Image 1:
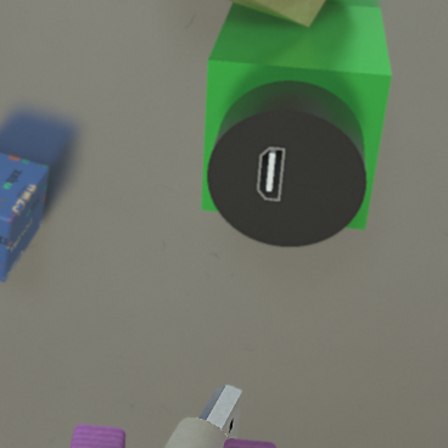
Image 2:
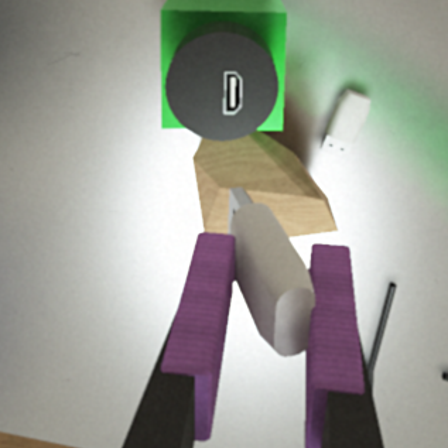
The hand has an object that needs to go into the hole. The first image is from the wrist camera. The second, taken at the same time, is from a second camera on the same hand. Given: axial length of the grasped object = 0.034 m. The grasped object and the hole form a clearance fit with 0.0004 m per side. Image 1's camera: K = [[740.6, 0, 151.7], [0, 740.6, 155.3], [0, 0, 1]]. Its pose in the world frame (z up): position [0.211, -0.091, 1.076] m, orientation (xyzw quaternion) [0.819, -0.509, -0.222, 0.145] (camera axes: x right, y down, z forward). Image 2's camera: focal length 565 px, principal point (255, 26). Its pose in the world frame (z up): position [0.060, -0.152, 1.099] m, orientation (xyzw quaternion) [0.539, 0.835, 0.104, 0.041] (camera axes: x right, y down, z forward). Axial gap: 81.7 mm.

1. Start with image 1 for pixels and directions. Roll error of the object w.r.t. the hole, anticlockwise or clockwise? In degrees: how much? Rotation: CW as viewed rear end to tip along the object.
1° clockwise
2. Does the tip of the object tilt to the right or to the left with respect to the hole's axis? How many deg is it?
15° right
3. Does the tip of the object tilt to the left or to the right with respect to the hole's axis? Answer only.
Right
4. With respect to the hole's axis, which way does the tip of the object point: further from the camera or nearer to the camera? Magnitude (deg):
2° nearer
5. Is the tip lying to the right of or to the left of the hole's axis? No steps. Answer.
Left
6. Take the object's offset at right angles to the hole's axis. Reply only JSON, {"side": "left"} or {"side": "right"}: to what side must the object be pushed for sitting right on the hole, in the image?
{"side": "right"}
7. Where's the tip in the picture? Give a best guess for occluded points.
(226, 414)
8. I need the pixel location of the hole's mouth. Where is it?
(270, 174)
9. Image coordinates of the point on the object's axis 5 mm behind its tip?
(214, 436)
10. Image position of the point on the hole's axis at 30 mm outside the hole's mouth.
(260, 238)
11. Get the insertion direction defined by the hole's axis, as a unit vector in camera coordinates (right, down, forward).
[0.22, -0.46, 0.86]
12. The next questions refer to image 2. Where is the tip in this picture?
(238, 216)
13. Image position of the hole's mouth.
(232, 93)
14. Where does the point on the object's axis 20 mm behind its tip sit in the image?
(267, 271)
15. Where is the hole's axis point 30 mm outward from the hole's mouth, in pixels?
(233, 125)
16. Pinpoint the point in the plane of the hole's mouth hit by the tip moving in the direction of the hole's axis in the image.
(235, 92)
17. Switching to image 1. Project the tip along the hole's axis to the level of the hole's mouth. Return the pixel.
(267, 174)
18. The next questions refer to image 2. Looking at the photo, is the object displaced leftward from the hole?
No
